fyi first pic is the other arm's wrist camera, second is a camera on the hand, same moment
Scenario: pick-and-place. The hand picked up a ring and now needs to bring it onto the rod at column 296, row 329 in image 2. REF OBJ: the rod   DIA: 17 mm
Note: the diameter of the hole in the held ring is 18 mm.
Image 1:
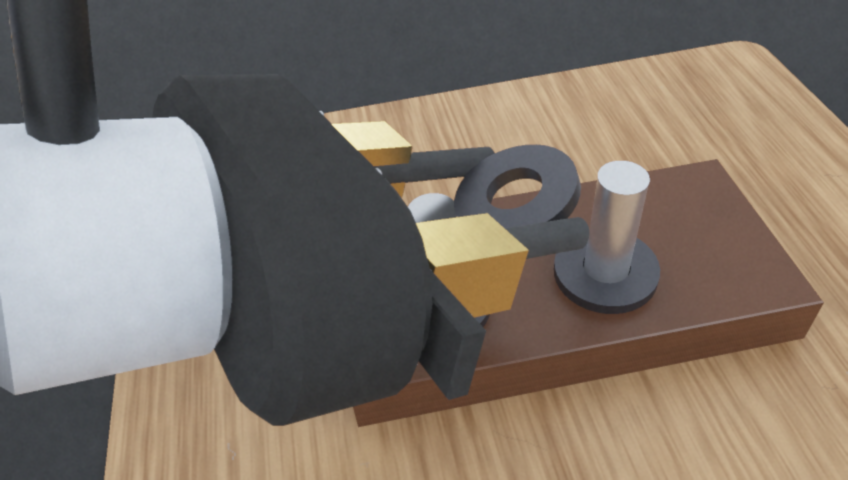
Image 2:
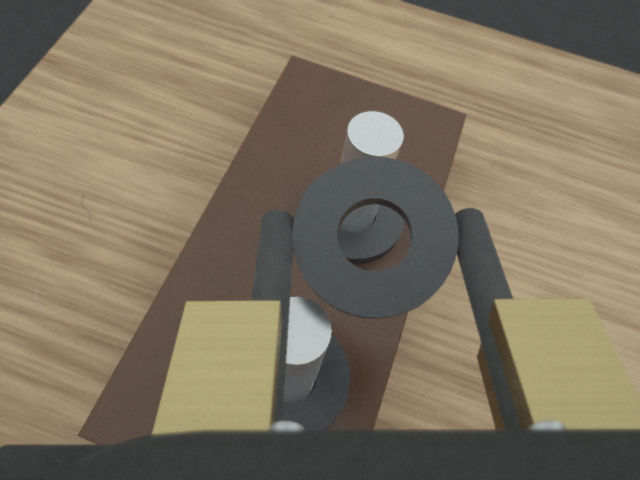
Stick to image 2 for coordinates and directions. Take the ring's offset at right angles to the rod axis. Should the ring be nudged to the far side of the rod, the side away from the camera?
No

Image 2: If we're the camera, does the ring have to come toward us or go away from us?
toward us

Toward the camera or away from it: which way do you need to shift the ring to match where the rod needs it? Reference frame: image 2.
Toward

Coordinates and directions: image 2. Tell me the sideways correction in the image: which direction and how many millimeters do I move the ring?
Left, 11.7 mm

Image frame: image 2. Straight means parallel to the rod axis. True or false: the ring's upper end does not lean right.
true

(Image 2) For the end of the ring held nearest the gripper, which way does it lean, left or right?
left

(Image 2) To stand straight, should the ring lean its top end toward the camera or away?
away

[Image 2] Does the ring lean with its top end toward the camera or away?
toward

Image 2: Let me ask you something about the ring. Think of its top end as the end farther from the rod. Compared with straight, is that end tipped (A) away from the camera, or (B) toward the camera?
B
